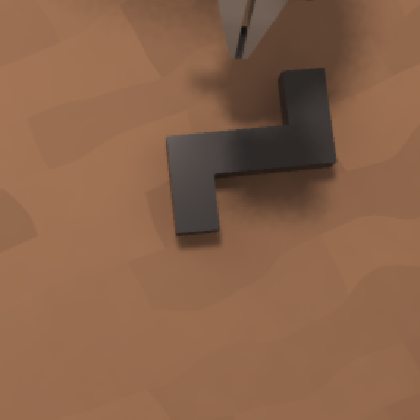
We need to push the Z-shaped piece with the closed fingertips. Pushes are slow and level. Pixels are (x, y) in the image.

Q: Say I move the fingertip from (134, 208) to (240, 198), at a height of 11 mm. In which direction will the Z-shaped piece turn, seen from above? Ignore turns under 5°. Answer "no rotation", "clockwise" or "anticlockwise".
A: anticlockwise
